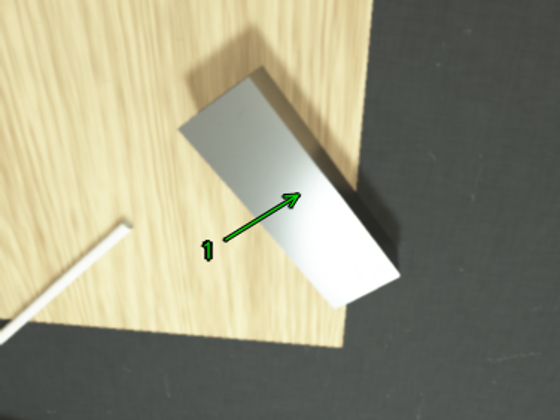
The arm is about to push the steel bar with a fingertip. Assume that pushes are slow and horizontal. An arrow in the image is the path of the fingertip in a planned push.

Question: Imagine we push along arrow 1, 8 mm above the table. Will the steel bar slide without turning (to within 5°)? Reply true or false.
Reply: true
